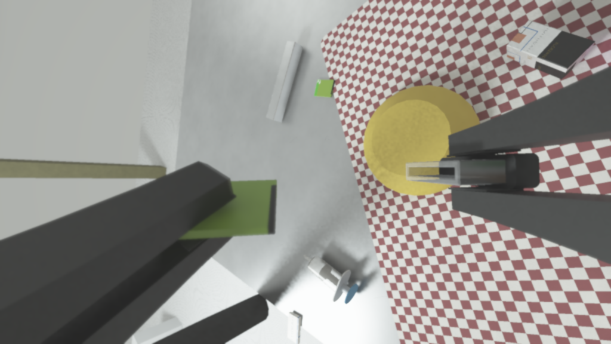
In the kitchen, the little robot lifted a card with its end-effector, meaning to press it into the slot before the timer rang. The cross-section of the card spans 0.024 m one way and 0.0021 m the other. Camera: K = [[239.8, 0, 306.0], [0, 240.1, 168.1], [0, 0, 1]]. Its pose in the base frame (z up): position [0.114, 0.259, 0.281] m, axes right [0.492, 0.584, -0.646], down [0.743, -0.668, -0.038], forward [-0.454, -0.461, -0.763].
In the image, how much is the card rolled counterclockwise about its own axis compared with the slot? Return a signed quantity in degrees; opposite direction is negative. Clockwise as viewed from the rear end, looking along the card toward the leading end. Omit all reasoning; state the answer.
-24
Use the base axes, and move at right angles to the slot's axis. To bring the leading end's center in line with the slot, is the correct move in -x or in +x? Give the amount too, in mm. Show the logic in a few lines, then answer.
Move down in the image ≈ -7.4 mm, along [0.79, -0.61, 0.00]
Move away from the camera ≈ 9.2 mm, along [-0.43, -0.56, -0.70]
x: -7.4 × 0.79 + 9.2 × -0.43 = -9.8 mm
=> -x, 9.8 mm
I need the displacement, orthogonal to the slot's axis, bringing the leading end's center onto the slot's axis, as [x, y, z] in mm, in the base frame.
[-9.8, -0.7, -6.4]
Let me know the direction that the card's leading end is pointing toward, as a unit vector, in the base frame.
[0.43, 0.56, -0.71]
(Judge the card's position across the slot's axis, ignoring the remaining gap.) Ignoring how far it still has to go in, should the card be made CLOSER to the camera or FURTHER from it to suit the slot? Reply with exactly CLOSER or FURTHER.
FURTHER
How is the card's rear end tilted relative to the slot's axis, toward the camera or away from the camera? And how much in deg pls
0 degrees
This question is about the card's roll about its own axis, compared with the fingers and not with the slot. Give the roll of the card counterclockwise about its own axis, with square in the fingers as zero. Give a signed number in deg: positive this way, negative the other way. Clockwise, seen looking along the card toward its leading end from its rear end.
+15
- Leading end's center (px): [276, 202]
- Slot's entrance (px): [427, 172]
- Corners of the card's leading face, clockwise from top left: [276, 179], [277, 185], [275, 234], [274, 226]
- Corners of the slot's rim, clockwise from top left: [407, 167], [453, 167], [453, 178], [408, 175]
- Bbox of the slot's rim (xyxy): [407, 167, 453, 178]
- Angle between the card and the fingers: 48 degrees
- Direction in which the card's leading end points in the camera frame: [1.00, -0.03, 0.09]
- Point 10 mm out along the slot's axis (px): [398, 173]
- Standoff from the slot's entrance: 49.5 mm
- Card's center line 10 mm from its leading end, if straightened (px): [238, 204]
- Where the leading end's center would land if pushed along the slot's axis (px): [447, 195]
